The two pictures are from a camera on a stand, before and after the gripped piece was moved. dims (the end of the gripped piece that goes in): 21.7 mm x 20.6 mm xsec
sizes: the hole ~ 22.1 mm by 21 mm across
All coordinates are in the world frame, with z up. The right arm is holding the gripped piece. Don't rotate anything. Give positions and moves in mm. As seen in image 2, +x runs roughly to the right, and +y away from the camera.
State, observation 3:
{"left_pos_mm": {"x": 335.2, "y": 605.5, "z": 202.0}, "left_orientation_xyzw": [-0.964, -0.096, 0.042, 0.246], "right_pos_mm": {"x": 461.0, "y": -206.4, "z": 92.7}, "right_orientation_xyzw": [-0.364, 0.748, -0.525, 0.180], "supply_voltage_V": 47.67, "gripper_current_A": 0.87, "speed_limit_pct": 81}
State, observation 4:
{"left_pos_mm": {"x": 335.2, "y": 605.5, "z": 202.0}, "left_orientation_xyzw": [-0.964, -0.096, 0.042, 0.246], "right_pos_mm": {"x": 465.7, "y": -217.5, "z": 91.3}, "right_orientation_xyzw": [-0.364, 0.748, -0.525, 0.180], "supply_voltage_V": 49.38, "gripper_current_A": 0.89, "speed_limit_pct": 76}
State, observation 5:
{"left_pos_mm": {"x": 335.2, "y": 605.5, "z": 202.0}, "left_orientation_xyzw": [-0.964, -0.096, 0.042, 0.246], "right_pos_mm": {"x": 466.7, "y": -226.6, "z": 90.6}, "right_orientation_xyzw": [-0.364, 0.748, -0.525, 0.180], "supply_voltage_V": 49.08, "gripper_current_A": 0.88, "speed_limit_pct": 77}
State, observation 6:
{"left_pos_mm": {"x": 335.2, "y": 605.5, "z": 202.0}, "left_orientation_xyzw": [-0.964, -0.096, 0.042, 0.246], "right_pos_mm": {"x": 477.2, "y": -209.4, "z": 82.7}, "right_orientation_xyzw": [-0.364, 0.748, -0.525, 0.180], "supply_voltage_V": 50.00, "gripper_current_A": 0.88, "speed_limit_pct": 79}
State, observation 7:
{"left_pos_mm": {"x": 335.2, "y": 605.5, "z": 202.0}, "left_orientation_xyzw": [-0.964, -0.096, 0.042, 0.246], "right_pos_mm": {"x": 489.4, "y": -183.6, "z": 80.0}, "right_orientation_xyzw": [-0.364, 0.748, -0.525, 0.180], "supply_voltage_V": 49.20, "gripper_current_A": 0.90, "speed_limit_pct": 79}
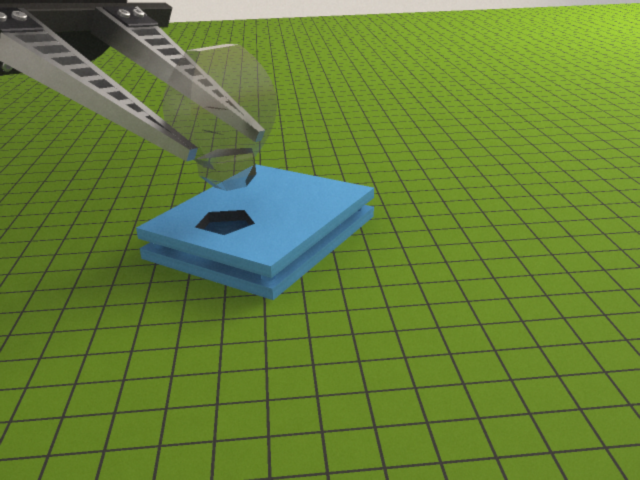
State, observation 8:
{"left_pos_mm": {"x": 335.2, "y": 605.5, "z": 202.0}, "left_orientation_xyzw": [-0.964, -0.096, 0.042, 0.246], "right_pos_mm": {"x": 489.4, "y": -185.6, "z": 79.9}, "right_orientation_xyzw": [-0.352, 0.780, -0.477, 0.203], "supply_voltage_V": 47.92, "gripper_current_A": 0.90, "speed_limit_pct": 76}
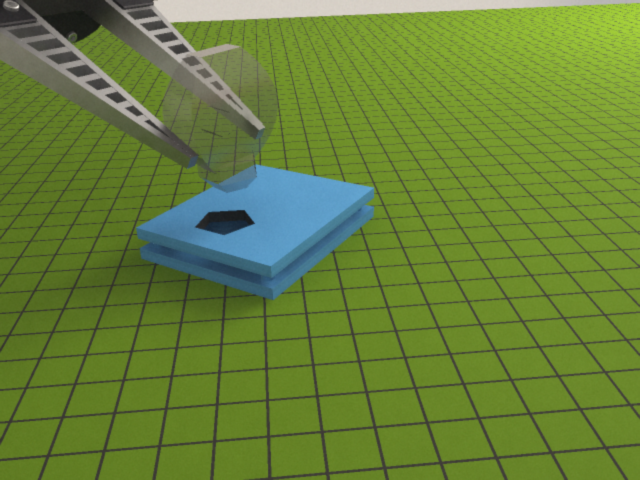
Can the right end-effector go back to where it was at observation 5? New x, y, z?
{"x": 466.7, "y": -226.6, "z": 90.6}

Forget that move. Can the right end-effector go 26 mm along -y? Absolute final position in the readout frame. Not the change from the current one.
{"x": 489.4, "y": -211.6, "z": 79.9}

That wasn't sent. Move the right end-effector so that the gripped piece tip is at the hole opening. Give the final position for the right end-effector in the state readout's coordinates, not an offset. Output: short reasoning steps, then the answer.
Now at {"x": 489.4, "y": -185.6, "z": 79.9}
Move by {"x": -3.6, "y": -4.3, "z": -12.3}
x: 489.4 - 3.6 = 485.8
y: -185.6 - 4.3 = -189.9
z: 79.9 - 12.3 = 67.6
Final answer: {"x": 485.8, "y": -189.9, "z": 67.6}
